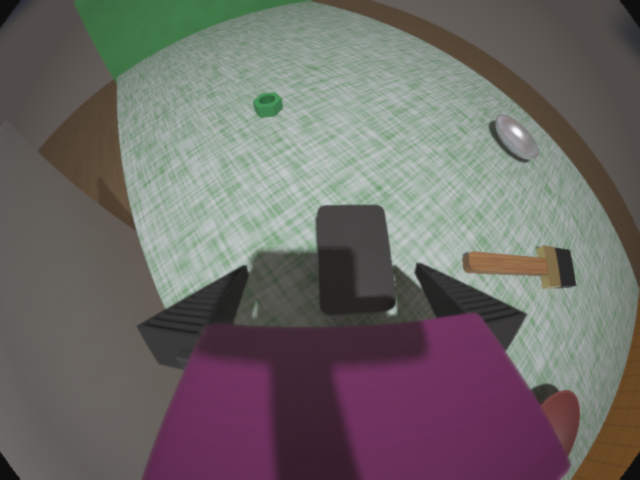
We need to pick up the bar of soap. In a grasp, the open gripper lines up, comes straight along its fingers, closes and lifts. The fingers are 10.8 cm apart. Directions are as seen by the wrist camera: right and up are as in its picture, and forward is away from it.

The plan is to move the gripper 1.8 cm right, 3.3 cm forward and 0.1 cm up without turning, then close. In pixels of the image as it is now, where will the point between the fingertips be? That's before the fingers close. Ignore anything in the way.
[354, 262]

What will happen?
It's held firmly, and lifts cleanly.

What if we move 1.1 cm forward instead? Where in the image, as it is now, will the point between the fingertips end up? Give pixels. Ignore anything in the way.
[332, 268]

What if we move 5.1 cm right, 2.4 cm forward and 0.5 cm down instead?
[400, 272]

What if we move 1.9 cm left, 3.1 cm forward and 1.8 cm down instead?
[306, 288]

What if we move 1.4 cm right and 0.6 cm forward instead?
[354, 269]
